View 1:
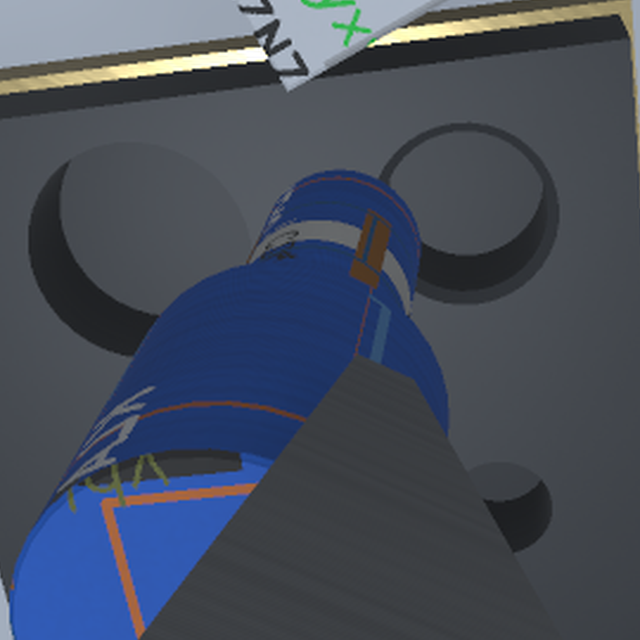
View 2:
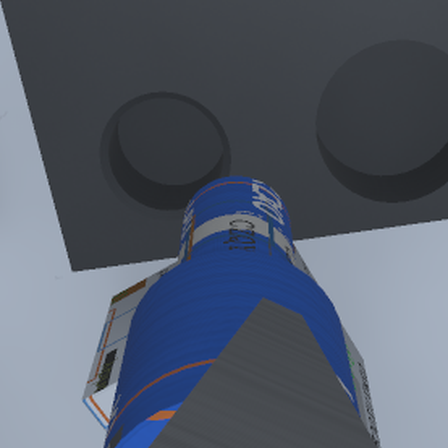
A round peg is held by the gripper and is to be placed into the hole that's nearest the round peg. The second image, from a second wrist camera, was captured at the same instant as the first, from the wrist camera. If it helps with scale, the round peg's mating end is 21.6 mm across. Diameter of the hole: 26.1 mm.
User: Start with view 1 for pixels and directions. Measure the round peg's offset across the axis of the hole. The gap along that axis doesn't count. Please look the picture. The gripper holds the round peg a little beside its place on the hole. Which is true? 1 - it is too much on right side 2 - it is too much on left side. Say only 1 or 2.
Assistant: 2

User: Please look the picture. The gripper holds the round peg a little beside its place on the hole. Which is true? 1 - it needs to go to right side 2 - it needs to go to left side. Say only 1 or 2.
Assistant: 1

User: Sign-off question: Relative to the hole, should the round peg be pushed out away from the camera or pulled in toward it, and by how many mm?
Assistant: Out away from the camera, 3 mm

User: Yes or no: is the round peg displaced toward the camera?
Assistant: Yes
